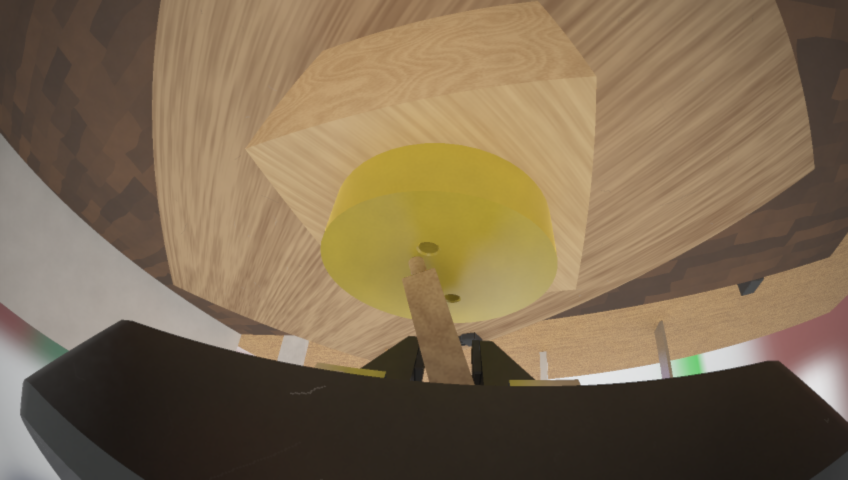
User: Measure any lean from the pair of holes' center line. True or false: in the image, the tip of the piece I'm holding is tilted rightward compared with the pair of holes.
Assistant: False

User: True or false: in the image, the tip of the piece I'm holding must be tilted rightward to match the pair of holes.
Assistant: True

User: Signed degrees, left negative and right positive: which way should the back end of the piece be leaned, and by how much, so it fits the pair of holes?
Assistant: -19°

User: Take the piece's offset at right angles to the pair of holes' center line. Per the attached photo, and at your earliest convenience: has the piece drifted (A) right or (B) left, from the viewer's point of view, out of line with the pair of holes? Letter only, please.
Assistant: B

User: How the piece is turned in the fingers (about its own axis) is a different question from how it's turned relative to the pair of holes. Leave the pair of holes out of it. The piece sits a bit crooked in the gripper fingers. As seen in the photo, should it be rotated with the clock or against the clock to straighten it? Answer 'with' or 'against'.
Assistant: with

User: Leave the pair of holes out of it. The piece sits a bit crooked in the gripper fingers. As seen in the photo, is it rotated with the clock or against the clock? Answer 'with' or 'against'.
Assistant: against

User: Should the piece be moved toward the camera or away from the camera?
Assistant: toward the camera

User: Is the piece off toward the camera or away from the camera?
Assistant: away from the camera

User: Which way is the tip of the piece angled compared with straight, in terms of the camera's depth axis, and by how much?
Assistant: Away from the camera, 6°

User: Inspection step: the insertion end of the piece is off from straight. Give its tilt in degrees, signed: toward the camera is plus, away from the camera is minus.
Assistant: -6°

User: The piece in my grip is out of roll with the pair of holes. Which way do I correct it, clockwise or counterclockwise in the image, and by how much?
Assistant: Counterclockwise, by 4°.

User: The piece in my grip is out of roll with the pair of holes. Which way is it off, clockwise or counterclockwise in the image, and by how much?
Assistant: Clockwise, by 4°.

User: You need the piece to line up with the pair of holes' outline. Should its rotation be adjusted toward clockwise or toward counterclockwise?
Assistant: It should be adjusted toward counterclockwise.
